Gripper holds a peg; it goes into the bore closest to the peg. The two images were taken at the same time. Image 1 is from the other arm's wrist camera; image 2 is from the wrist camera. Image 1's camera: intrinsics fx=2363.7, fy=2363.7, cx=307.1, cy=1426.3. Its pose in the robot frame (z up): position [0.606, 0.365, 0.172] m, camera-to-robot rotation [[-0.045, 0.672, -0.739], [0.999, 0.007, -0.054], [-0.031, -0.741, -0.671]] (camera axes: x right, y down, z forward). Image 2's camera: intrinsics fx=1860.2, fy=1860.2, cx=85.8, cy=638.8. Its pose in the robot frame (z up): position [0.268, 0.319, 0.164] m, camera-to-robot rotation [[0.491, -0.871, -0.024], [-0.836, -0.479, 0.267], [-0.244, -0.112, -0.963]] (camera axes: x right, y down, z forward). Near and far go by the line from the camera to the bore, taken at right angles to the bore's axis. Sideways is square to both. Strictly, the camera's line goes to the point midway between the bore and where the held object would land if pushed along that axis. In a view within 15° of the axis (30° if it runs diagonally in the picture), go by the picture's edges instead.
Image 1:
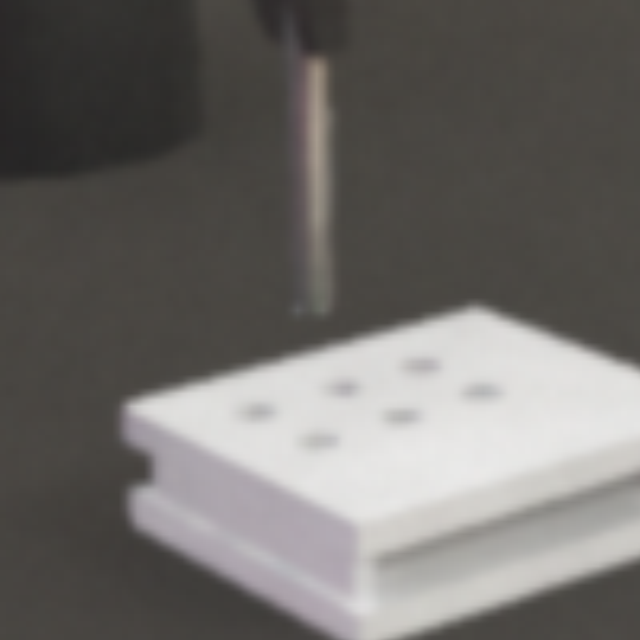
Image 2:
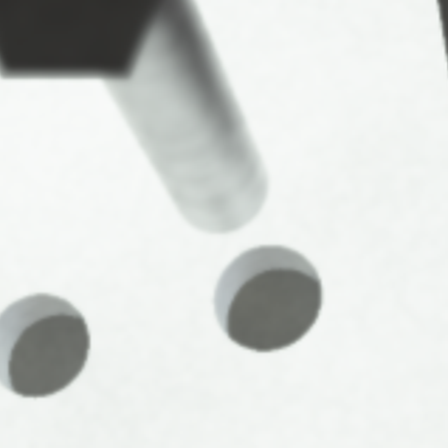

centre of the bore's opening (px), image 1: (316, 441)
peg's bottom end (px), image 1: (313, 309)
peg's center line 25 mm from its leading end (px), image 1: (307, 88)
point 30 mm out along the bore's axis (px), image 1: (309, 192)
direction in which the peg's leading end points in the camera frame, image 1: [0.03, 0.74, 0.67]
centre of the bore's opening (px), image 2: (267, 298)
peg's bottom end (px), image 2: (221, 188)
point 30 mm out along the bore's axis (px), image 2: (162, 95)
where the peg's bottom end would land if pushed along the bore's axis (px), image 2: (271, 286)
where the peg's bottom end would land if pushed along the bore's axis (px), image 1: (317, 443)
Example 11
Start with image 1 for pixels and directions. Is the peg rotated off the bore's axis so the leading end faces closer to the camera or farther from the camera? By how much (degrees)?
0 degrees
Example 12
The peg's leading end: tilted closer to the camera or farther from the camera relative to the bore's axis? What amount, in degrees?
0 degrees
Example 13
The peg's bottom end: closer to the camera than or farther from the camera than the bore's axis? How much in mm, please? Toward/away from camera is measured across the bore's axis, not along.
closer, 0.7 mm
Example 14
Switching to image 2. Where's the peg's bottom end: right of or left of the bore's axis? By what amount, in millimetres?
right, 0.5 mm
